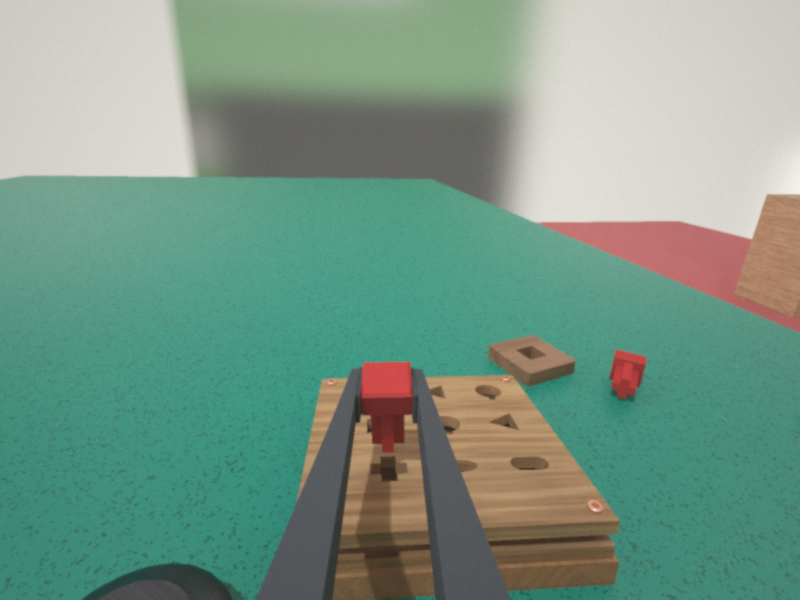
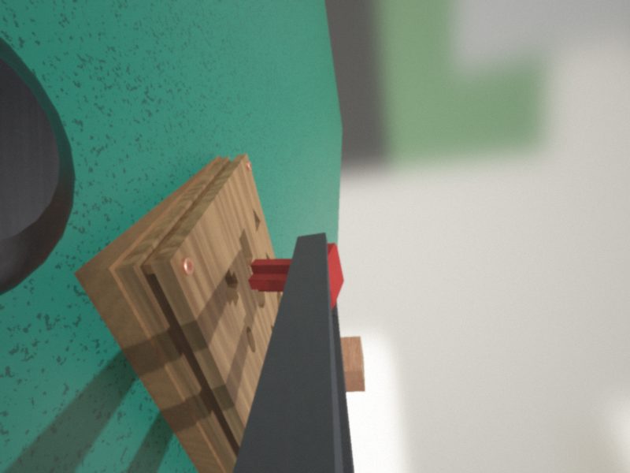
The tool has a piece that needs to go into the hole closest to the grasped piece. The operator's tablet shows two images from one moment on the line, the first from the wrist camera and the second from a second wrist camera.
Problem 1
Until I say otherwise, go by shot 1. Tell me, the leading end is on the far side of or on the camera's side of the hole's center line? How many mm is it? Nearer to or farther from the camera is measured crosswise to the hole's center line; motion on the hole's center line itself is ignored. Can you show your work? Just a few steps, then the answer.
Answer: Shot 1: leading end at (388, 439), hole at (388, 468)
Shot 2: leading end at (256, 275), hole at (232, 287)
Let g be the gap along the axis, d the offset away from shot 1's camera, and s the offset to the right in shot 1
s ≈ -0.4 mm
In shot 1 it looks 10.3 mm out along the axis: 0.79 g + 0.62 d = 10.3
In shot 2 it looks -3.4 mm across the axis (down is positive): -0.53 d + 0.85 s = -3.4
Solving: g = 8.5 mm, d = 5.8 mm
So: 5.8 mm to the far side
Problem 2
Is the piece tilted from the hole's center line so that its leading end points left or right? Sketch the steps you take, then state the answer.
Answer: Leading end at (388, 439)
30 mm back along its center line: (386, 381)
If it were straight, that would be at (389, 366)
The difference has a component of 2.4 px left
At about 2.83 px/mm, that's 2.4 / 2.83 = 0.8 mm
Its tail end leans asin(0.8 / 30) = 2° that way, so its leading end points right
So: Right
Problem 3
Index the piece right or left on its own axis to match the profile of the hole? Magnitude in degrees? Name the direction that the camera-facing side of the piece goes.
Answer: 3° right
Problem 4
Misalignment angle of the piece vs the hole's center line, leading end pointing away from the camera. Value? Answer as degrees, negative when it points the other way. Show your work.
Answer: If it were straight, the piece would be seen about 55° from end-on
It's seen about 39° from end-on
Its tail end leans 55 - 39 = 16° towards the camera, so its leading end points away from the camera
So: 16
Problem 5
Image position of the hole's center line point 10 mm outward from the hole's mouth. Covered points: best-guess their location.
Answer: (389, 445)
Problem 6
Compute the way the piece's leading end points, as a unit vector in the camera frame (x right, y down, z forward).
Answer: [0.00, 0.85, 0.53]
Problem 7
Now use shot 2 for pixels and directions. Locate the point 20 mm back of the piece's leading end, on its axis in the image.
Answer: (304, 275)
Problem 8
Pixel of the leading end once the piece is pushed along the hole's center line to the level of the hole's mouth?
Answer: (235, 278)
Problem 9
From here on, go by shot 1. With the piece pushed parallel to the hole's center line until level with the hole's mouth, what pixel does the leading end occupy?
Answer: (388, 458)
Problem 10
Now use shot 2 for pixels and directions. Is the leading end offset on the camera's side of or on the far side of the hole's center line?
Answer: Far side
